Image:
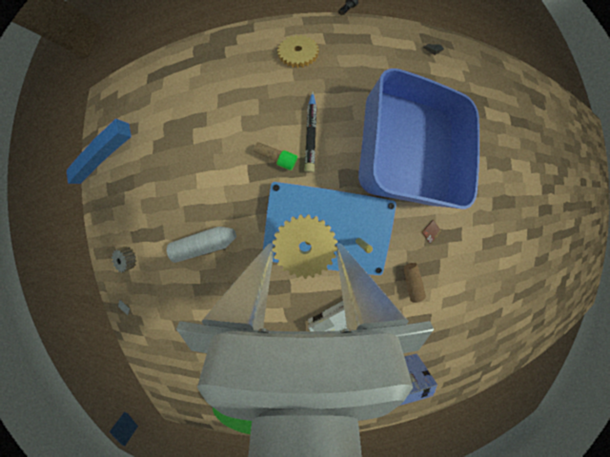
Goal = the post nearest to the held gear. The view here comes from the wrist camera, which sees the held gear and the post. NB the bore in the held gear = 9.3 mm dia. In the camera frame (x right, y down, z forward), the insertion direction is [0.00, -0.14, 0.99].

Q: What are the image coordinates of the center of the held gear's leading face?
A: x=304, y=245
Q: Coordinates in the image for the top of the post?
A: x=309, y=241
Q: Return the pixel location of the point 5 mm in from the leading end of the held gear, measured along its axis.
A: x=304, y=246
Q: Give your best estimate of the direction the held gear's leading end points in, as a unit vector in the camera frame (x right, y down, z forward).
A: [0.00, -0.14, 0.99]
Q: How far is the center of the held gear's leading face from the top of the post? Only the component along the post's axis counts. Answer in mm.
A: Can't tell exactly from nearly end-on: about 7 to 25 mm. A side view would help.
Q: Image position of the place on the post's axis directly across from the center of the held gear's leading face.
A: x=309, y=244
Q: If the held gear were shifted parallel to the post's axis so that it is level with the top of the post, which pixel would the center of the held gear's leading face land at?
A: x=305, y=242
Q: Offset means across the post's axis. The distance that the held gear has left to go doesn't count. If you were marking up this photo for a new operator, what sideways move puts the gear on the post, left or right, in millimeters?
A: Right, 3.3 mm
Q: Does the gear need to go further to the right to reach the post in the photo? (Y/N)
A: Y
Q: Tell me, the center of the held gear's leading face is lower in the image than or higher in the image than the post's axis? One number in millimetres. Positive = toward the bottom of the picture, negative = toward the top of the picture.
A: +0.8
